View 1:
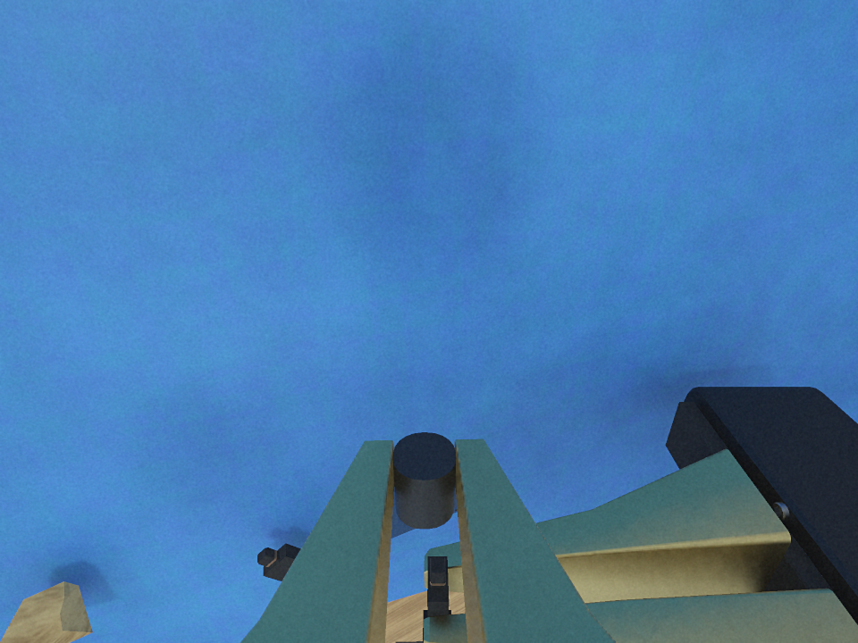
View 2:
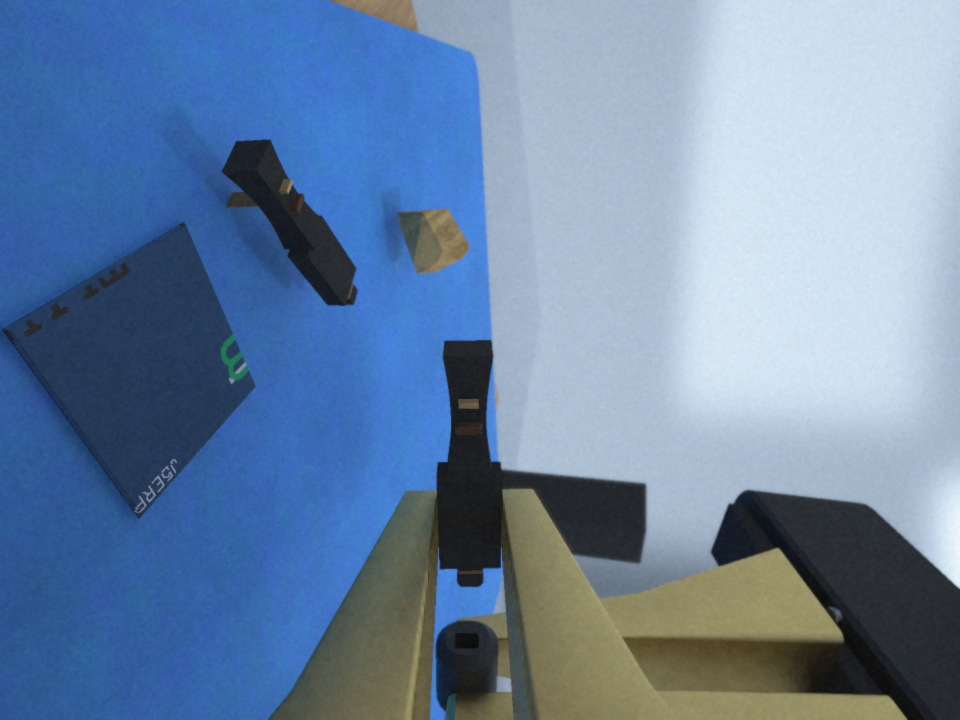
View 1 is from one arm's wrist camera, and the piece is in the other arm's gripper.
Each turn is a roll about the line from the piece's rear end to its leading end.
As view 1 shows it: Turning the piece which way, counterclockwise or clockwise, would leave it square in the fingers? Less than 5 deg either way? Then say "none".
none
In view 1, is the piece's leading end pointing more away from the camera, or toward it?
Toward
